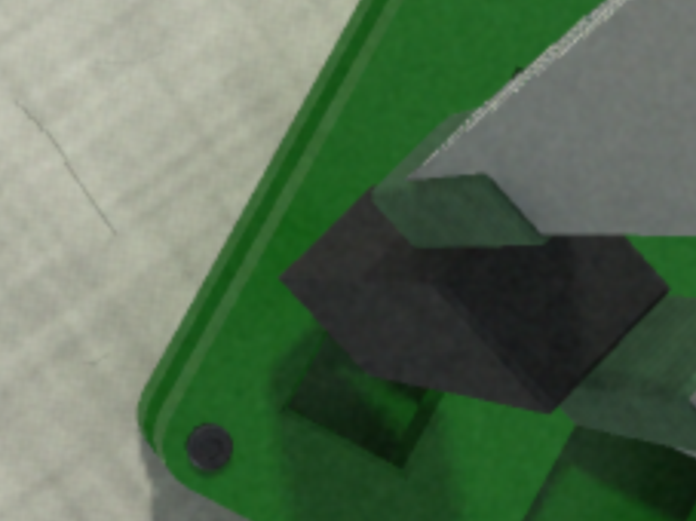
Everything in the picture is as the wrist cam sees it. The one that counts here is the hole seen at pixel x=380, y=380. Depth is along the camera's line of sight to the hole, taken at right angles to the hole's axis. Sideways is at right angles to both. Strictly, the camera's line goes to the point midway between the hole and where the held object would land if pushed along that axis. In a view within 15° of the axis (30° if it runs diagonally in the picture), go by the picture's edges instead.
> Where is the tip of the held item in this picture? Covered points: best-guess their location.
[367, 280]
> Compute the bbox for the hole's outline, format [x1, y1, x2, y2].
[288, 287, 470, 471]
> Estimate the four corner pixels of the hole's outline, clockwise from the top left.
[356, 287], [470, 351], [404, 471], [288, 409]
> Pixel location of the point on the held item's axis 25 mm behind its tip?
[446, 282]
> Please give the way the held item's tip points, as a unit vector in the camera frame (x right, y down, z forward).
[-0.19, 0.00, 0.98]
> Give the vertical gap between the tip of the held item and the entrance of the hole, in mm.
12.9
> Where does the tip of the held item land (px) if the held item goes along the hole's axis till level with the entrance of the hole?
[335, 267]
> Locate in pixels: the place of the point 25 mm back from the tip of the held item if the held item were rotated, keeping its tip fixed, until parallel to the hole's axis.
[445, 311]
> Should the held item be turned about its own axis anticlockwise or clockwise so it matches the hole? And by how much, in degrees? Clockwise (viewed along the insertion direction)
18° anticlockwise
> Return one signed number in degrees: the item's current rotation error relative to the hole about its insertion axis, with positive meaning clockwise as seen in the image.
18
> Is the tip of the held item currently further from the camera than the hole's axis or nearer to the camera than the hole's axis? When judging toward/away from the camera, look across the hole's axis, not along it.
nearer
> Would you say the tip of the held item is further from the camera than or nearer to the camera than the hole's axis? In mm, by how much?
11.1 mm nearer
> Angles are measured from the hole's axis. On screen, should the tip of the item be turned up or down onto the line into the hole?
up
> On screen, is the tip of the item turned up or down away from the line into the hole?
down
